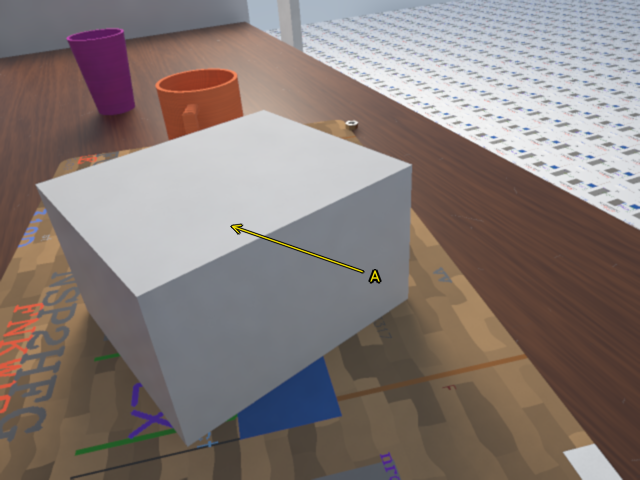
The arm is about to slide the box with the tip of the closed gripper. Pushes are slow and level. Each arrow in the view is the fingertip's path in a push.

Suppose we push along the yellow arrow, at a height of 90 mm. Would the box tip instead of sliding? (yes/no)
no
